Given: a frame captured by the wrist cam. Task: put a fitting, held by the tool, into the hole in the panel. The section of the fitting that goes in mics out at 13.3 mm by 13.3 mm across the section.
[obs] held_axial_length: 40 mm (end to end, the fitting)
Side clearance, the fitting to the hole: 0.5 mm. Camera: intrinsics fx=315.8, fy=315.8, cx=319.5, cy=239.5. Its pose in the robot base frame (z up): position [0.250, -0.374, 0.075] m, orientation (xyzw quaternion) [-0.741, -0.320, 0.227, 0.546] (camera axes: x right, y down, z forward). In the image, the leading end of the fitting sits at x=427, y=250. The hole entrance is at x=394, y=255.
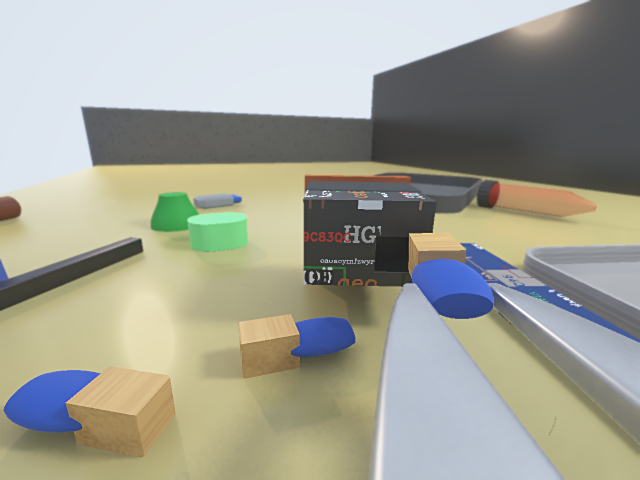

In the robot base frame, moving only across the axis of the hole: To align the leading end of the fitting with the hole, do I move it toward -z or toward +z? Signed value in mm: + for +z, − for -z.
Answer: -6
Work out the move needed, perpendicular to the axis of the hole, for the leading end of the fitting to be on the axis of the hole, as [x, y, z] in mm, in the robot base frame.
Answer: [-6.6, -6.5, -5.6]
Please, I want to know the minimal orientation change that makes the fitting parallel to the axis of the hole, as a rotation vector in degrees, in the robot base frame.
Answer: [0, 0, 5]
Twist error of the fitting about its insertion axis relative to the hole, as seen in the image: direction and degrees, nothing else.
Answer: counterclockwise 4°
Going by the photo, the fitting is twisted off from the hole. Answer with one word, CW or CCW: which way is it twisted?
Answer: CCW
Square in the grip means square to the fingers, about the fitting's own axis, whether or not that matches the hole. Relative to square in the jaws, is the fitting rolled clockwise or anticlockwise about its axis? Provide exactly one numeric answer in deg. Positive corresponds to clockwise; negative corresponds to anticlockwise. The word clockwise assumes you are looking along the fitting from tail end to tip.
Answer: -4
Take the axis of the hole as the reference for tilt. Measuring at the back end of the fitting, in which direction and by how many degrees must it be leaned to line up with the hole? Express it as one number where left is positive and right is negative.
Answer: -5°
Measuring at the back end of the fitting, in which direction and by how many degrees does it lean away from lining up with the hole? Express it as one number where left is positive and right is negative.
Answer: +5°
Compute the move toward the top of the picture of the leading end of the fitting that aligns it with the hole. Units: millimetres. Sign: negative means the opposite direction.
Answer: -5
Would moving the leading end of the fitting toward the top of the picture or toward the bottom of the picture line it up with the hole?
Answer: Down
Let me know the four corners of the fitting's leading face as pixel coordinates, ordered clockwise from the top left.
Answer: x=409, y=233, x=447, y=233, x=445, y=267, x=408, y=267
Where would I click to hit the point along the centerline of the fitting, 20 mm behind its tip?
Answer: x=441, y=273
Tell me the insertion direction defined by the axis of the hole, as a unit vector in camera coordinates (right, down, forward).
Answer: [0.02, -0.30, 0.95]
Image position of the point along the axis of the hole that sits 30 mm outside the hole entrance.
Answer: x=414, y=289
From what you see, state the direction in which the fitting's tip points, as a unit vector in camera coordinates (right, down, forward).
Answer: [0.12, -0.29, 0.95]
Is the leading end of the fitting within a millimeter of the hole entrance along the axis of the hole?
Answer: No
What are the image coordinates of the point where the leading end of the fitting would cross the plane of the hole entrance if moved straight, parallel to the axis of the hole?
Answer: x=419, y=241
